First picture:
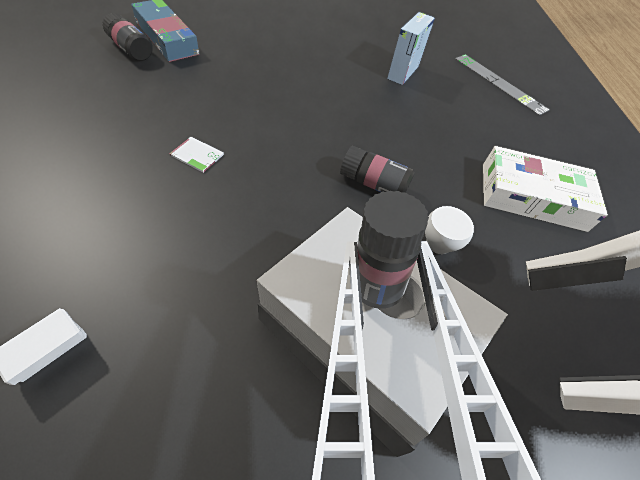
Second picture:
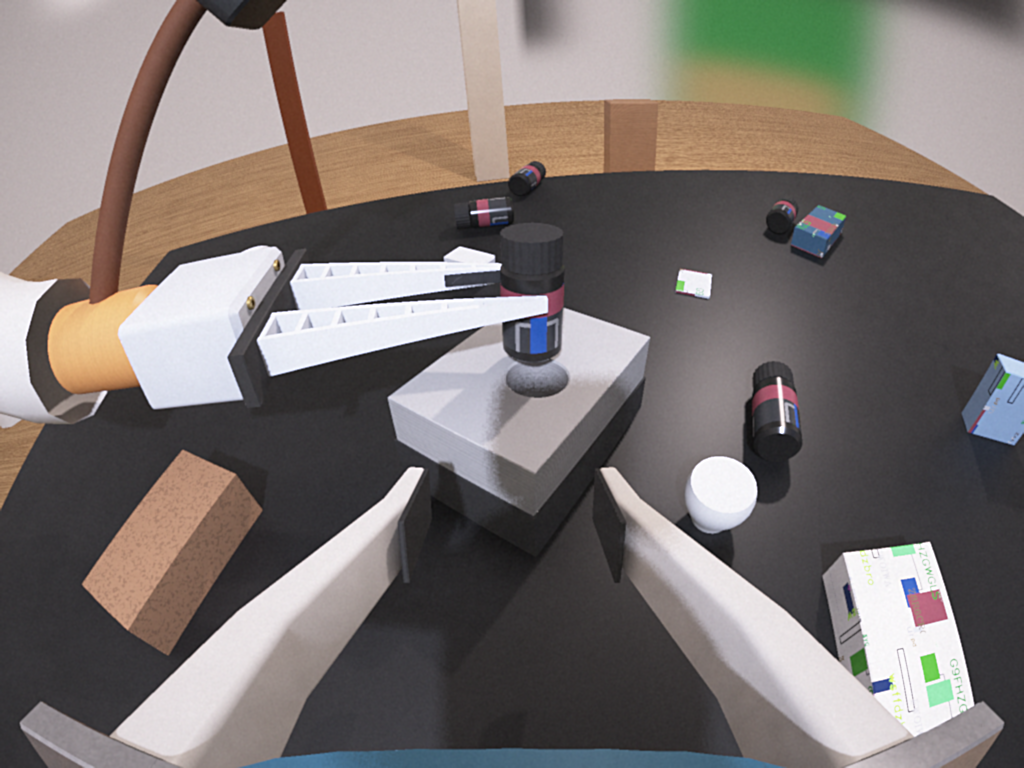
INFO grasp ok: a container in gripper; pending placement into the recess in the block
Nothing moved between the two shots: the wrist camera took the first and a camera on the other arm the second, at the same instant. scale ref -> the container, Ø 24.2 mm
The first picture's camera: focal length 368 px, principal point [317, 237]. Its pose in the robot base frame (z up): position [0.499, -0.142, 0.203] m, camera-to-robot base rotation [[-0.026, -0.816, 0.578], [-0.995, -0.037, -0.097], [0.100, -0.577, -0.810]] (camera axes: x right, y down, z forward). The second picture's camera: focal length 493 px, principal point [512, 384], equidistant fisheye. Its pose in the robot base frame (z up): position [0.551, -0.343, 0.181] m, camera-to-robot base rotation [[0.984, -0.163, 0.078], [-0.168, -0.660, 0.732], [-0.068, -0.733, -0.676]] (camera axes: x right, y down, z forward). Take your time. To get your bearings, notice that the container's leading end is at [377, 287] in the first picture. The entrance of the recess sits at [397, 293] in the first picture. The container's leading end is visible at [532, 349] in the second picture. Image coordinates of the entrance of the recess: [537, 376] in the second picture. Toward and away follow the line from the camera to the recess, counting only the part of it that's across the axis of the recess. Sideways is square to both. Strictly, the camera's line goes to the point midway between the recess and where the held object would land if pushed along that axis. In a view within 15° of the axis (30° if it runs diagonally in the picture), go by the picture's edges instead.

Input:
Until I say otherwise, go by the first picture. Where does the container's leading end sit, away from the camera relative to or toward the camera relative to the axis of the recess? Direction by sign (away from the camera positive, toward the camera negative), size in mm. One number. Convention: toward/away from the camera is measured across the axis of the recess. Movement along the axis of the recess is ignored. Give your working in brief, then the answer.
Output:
The first picture: leading end at [377, 287], recess at [397, 293]
The second picture: leading end at [532, 349], recess at [537, 376]
Let g be the gap along the axis, d the offset away from the first picture's camera, and s the offset to the right in the first picture
s ≈ -9.6 mm
In the first picture it looks -0.8 mm out along the axis: 0.55 g + 0.84 d + 0.04 s = -0.8
In the second picture it looks 11.1 mm out along the axis: 0.79 g - 0.14 d - 0.6 s = 11.1
Solving: g = 6.0 mm, d = -4.4 mm
Final answer: -4.4
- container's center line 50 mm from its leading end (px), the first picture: [395, 213]
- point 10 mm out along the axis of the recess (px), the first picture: [402, 282]
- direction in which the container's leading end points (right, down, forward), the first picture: [0.00, 0.63, 0.78]
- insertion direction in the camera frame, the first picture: [-0.04, 0.63, 0.78]
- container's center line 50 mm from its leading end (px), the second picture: [531, 233]
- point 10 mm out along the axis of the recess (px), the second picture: [537, 356]
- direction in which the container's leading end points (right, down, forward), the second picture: [0.02, 0.80, 0.59]
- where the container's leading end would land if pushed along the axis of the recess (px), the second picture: [532, 361]
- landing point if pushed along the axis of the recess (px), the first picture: [375, 293]
